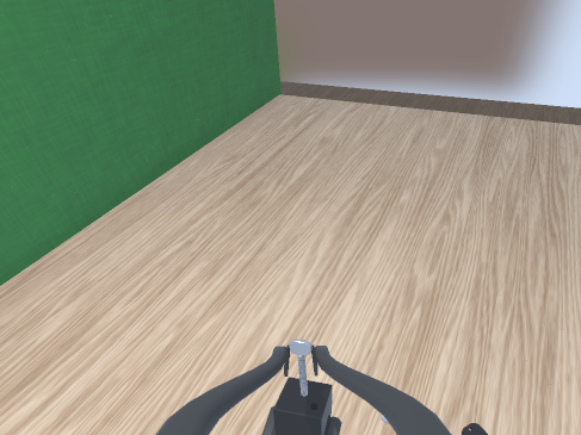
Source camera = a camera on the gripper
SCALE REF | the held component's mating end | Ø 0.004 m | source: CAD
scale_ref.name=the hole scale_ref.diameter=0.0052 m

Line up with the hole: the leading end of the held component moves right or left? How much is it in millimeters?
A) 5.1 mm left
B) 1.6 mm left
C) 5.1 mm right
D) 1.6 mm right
C
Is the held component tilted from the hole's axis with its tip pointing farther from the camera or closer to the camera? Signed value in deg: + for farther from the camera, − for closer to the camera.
-3
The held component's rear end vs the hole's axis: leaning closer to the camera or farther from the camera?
Farther
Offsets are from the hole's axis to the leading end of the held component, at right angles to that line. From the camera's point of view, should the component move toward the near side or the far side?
Toward the near side.
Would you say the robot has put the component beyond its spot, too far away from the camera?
Yes
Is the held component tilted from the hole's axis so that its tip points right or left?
Right
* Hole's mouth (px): (313, 406)
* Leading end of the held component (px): (304, 393)
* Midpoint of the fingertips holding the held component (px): (300, 349)
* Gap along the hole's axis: 5.9 mm
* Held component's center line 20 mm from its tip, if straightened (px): (303, 366)
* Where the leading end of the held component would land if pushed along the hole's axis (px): (304, 401)
